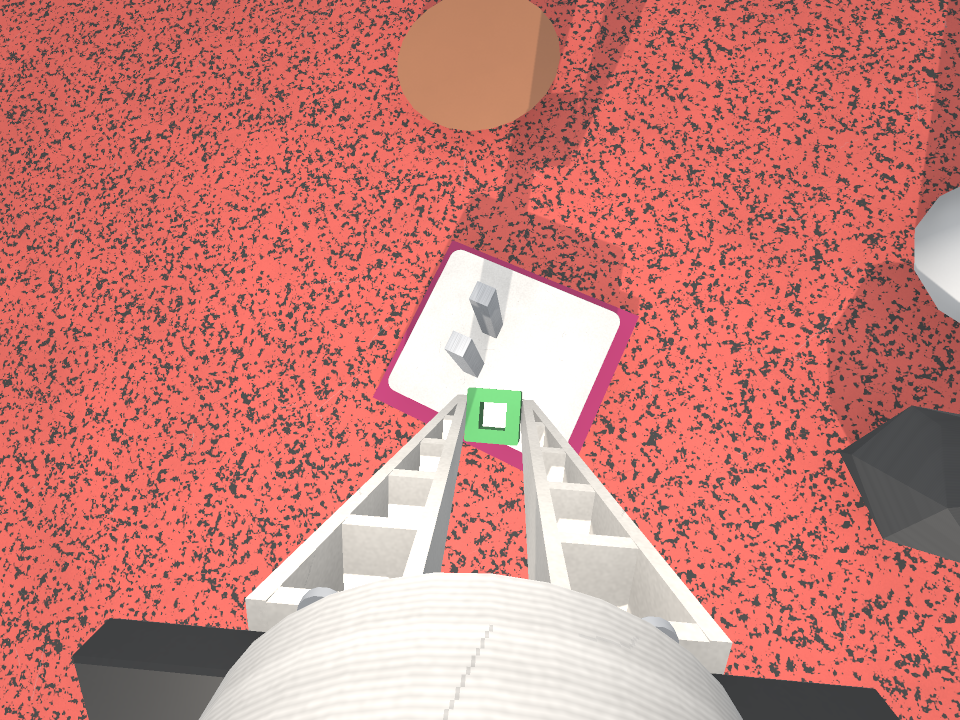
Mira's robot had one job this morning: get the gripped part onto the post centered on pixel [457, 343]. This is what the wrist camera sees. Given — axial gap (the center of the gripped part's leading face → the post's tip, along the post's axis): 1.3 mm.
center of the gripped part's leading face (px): [495, 414]
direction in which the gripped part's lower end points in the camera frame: [0.14, 0.07, 0.99]
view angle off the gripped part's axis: 6.6 deg
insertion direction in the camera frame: [0.10, 0.19, 0.98]
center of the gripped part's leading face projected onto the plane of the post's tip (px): [496, 414]

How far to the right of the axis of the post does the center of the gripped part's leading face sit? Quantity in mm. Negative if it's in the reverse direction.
12.8

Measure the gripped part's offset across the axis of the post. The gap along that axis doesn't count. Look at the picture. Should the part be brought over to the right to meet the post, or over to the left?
left

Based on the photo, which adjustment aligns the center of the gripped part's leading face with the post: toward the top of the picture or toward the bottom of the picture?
up

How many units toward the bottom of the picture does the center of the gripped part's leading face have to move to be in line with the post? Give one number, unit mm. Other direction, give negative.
-24.0

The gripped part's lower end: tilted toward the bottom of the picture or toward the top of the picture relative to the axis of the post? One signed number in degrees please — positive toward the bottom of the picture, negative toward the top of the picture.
-6.9

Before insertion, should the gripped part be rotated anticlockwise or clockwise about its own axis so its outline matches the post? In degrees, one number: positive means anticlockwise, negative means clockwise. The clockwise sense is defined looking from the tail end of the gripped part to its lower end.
-20.7

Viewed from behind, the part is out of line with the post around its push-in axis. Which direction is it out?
Counterclockwise

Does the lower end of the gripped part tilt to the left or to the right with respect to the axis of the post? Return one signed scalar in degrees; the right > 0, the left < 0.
2.1
